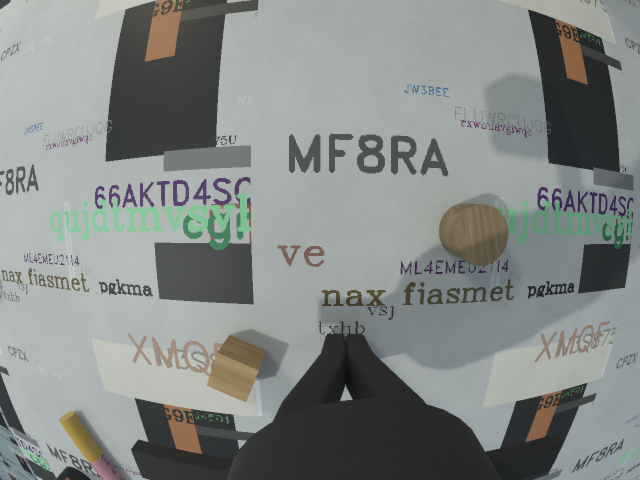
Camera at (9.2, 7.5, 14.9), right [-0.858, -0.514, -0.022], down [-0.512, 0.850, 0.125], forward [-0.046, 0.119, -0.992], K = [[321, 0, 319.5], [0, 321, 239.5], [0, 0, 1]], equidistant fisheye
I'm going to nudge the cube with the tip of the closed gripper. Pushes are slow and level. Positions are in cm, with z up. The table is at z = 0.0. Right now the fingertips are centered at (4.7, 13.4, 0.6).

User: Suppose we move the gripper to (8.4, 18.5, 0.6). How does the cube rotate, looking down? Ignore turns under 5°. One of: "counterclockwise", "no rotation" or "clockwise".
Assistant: clockwise

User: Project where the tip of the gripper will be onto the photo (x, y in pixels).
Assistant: (234, 389)

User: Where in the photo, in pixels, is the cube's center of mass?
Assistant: (237, 367)

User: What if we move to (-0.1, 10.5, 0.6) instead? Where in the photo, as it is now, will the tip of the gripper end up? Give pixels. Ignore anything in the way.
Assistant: (452, 347)

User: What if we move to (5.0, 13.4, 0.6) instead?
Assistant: (339, 350)
